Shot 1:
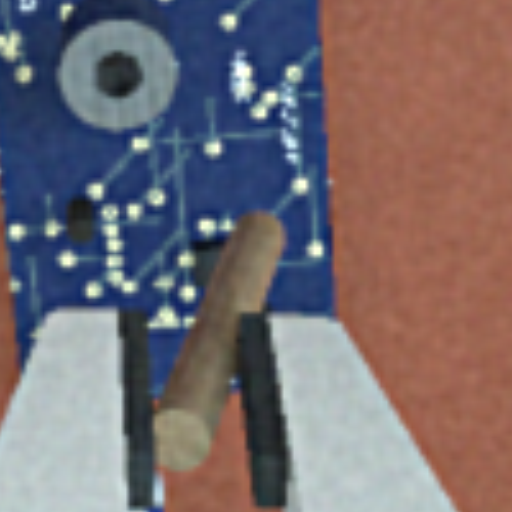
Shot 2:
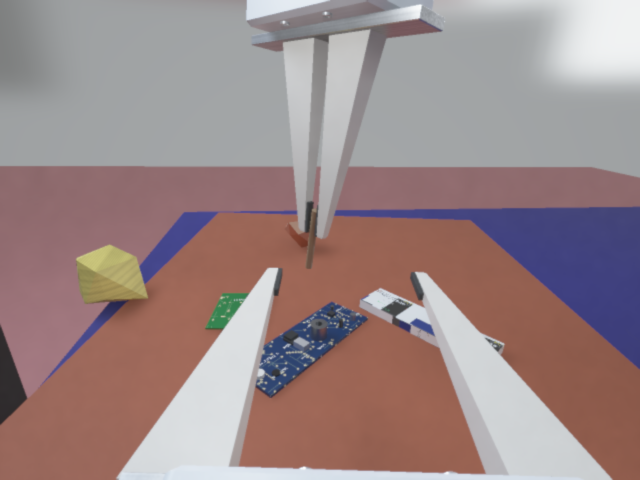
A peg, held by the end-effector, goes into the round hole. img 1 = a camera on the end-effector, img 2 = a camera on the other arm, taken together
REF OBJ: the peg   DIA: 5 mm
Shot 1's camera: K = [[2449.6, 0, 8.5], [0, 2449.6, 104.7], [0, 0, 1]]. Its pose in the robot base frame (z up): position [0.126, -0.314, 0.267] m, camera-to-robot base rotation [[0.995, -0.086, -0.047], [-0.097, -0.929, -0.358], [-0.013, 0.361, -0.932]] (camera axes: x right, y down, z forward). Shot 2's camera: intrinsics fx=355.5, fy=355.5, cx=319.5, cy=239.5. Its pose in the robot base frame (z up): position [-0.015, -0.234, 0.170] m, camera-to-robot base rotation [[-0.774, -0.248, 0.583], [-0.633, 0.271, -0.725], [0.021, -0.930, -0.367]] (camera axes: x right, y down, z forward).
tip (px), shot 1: (258, 236)
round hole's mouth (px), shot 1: (117, 75)
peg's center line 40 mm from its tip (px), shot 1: (192, 403)
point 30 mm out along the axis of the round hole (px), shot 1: (126, 181)
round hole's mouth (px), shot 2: (318, 323)
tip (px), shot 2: (308, 267)
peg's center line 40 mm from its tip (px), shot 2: (314, 219)
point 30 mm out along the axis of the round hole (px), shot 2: (319, 288)
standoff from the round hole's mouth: 42.7 mm
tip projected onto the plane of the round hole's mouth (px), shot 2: (308, 316)
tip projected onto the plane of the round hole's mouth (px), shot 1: (226, 77)
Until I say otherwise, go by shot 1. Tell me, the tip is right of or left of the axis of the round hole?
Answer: right
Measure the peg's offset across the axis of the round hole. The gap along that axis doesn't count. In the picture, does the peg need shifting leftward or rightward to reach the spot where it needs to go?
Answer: It needs shifting leftward.
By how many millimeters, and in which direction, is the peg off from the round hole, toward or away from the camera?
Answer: 2.0 mm away from the camera
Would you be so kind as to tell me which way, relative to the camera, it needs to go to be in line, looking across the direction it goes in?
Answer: Toward the camera
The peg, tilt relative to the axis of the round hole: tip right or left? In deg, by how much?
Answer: right, 11°
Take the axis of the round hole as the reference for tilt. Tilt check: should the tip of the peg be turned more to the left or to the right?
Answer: left
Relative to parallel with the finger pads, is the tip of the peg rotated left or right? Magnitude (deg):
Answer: right, 12°
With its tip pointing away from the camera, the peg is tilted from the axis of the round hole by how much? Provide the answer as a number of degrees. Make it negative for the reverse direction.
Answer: +6
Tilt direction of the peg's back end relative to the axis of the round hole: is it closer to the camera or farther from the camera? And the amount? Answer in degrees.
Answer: closer, 6°
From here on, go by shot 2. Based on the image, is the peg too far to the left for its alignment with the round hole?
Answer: Yes
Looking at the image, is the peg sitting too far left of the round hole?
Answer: Yes
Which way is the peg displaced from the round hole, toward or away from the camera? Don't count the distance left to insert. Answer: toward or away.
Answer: away
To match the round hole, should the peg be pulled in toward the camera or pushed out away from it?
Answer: Pulled in
